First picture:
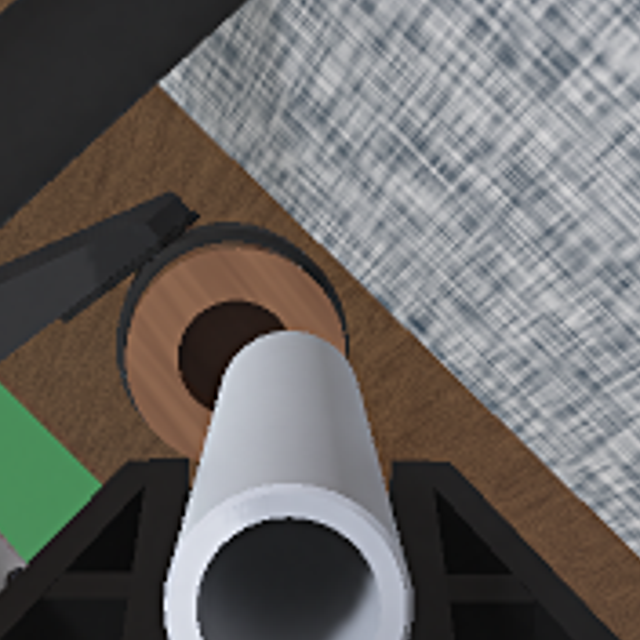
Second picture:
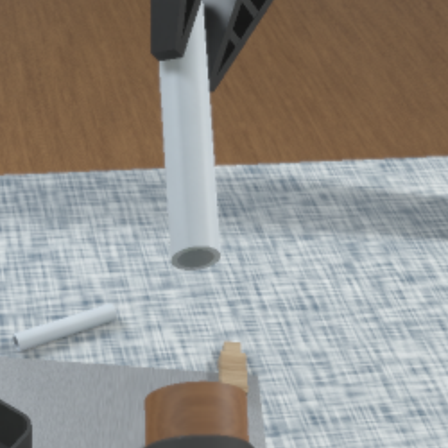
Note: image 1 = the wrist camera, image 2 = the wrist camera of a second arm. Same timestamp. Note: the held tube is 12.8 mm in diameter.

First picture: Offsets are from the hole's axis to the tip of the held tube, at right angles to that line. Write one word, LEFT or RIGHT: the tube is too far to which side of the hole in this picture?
RIGHT
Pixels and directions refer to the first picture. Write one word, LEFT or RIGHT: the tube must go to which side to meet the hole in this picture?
LEFT
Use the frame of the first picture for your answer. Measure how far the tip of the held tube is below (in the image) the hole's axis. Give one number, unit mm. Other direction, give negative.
-1
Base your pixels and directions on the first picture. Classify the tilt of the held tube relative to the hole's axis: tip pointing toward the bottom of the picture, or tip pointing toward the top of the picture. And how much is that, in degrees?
0°
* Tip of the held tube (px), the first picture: [289, 400]
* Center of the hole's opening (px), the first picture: [236, 358]
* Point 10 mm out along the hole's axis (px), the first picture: [239, 369]
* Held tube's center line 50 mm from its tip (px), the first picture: [289, 503]
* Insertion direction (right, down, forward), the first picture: [-0.04, -0.08, 1.00]
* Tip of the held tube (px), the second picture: [195, 258]
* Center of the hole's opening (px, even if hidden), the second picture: [195, 399]
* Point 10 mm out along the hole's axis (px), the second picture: [193, 361]
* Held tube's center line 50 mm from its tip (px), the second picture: [184, 85]
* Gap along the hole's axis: 40 mm
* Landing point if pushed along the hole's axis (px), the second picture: [200, 404]
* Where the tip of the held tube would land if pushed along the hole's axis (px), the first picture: [269, 352]
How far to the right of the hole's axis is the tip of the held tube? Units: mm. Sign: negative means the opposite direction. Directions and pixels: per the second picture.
+1
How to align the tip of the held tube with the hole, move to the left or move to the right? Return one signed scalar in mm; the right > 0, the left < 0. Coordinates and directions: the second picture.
-1
